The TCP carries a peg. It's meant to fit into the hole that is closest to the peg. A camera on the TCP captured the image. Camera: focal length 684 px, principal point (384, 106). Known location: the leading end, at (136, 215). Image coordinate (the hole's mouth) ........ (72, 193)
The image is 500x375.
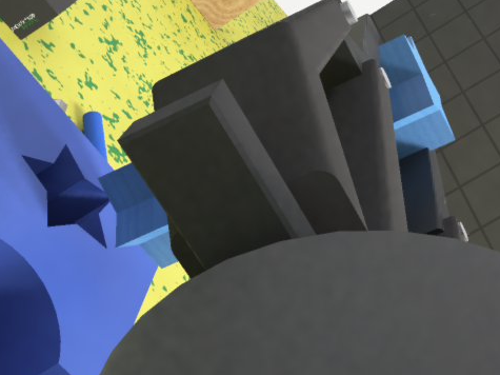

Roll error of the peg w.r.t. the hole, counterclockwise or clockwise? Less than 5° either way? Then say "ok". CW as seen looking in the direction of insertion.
ok

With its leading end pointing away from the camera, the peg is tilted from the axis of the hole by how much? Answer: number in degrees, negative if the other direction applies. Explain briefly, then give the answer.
Leading end at (136, 215)
50 mm back along its center line: (289, 145)
If it were straight, that would be at (280, 126)
The difference has a component of 1.8 px towards the camera
At about 0.97 px/mm, that's 1.8 / 0.97 = 1.9 mm
Its back end leans asin(1.9 / 50) = 2° that way, so its leading end points away from the camera
=> +2

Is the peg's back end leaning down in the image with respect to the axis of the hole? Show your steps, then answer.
Leading end at (136, 215)
50 mm back along its center line: (289, 145)
If it were straight, that would be at (280, 126)
The difference has a component of 20.6 px down in the image
At about 3.6 px/mm, that's 20.6 / 3.6 = 5.7 mm
Its back end leans asin(5.7 / 50) = 7° that way, so its leading end points up in the image
=> Yes

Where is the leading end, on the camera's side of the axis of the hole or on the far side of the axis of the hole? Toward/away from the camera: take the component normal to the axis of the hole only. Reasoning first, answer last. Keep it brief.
Leading end at (136, 215), hole at (72, 193)
Gap along the axis ≈ 14.6 mm
Pushed straight in, it lands at (95, 240)
Its miss has a component of 7.1 px towards the camera
Scale that way ≈ 1.97 px/mm
Offset = 7.1 / 1.97 = 3.6 mm
=> Camera's side

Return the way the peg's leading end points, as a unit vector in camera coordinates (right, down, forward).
[-0.90, 0.41, 0.15]

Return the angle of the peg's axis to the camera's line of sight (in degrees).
60°

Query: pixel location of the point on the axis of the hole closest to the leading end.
(112, 168)

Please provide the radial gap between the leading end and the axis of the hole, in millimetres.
15.4 mm
